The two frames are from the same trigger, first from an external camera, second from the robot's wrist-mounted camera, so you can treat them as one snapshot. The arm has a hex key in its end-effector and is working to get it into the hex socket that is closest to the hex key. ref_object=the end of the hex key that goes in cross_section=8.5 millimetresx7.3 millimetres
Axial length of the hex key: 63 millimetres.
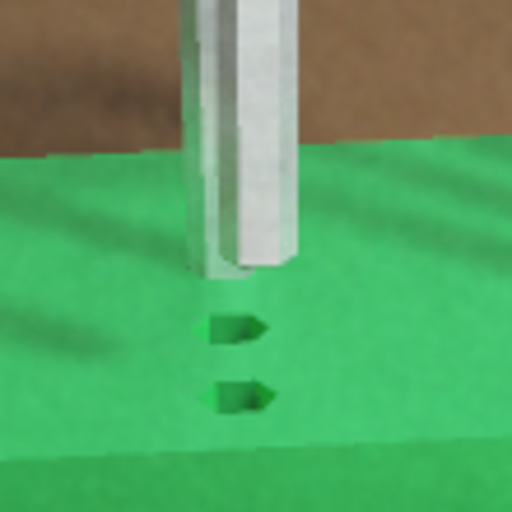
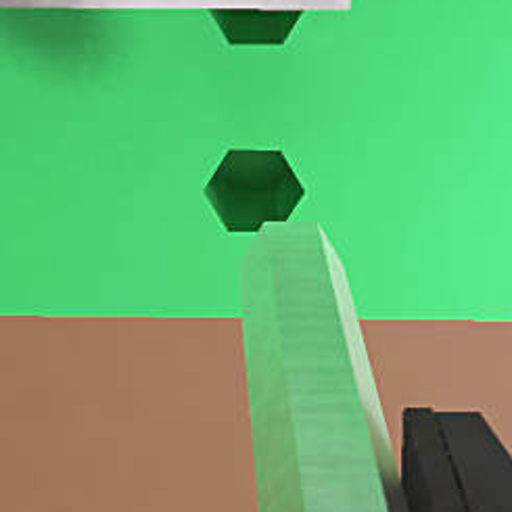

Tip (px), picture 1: (258, 259)
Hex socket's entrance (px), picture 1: (237, 397)
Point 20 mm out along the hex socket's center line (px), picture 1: (232, 228)
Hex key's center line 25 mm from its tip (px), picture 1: (256, 30)
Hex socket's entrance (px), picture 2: (254, 191)
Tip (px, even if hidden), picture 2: (289, 263)
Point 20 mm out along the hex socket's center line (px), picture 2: (257, 288)
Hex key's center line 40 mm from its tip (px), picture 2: (330, 495)
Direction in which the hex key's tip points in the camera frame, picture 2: [0.00, -0.21, 0.98]
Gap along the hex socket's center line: 16.1 mm
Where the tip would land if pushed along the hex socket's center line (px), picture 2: (283, 187)
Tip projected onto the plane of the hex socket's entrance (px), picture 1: (261, 394)
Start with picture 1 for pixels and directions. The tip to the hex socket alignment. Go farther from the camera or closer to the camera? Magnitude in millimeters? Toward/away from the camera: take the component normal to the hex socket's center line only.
Closer, 0.5 mm
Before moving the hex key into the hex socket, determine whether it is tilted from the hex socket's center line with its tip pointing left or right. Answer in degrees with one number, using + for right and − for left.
-1
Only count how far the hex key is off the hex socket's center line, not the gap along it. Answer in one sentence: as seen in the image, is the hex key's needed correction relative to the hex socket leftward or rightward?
Its needed correction is leftward.
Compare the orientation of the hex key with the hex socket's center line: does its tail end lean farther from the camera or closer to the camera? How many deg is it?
Farther, 5°
